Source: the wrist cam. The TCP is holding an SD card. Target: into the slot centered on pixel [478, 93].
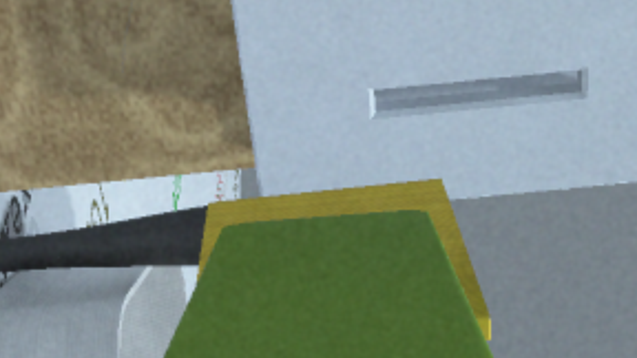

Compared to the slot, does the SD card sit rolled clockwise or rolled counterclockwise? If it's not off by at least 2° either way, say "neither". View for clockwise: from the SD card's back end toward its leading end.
neither

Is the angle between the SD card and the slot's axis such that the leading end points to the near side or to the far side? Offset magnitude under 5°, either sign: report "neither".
far side

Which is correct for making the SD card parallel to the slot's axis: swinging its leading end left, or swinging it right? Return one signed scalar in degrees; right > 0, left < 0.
2

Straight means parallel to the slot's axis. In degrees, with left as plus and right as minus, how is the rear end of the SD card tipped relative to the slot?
-2°

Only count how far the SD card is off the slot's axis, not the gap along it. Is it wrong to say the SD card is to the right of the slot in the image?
Yes

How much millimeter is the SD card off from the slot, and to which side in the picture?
19 mm to the left

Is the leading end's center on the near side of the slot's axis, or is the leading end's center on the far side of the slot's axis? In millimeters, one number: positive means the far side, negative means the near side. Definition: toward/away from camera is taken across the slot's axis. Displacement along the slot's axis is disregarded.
-4
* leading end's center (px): [326, 199]
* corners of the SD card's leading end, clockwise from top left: [208, 201], [441, 177], [442, 196], [211, 220]
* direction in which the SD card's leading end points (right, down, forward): [-0.06, -0.35, 0.93]
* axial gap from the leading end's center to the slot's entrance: 23 mm
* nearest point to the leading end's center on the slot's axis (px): [509, 201]
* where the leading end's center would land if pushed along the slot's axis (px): [318, 90]
